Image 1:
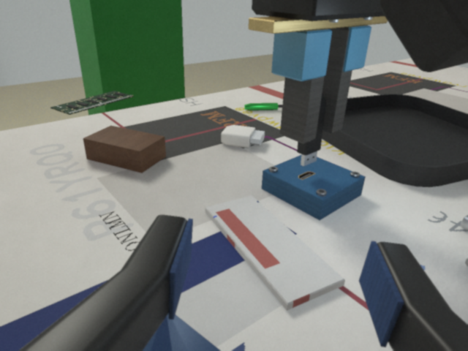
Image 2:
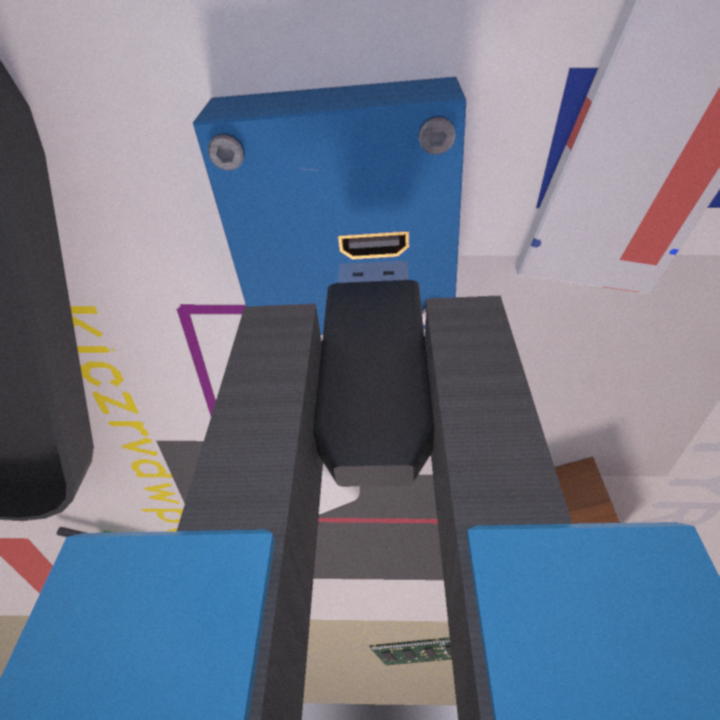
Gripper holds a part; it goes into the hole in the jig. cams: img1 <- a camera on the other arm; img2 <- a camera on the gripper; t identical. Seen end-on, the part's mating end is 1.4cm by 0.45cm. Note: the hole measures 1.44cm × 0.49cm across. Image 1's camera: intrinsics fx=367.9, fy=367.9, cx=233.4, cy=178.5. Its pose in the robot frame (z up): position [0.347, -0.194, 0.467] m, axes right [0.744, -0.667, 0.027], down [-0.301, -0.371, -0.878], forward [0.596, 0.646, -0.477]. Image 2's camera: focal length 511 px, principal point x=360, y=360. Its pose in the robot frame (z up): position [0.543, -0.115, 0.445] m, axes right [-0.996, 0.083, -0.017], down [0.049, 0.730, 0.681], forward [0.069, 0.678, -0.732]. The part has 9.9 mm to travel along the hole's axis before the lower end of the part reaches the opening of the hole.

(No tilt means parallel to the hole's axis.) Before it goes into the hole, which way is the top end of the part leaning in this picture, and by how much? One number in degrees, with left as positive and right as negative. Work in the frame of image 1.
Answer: 2°

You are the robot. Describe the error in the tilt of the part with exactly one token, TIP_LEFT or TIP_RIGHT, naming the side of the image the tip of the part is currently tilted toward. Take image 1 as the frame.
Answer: TIP_RIGHT

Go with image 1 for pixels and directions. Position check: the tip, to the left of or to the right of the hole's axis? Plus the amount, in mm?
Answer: 0 mm

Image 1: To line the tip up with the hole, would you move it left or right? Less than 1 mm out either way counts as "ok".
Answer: ok

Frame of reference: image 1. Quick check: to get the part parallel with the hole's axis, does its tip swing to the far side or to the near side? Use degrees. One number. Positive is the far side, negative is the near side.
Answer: +2

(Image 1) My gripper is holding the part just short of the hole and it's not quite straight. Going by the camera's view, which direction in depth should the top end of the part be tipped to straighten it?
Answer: Toward the camera
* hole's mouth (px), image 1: x=305, y=175
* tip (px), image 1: x=307, y=162
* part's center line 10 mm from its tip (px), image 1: x=308, y=149
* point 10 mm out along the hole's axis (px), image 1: x=307, y=162
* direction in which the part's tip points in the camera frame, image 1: [0.00, 0.89, 0.45]
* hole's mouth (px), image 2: x=374, y=245
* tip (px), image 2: x=373, y=270
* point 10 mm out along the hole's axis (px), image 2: x=374, y=270
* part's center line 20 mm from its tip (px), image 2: x=373, y=335
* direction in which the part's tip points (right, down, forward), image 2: [0.02, -0.71, 0.70]
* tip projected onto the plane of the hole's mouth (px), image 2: x=373, y=246
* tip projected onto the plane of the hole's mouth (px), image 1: x=306, y=175
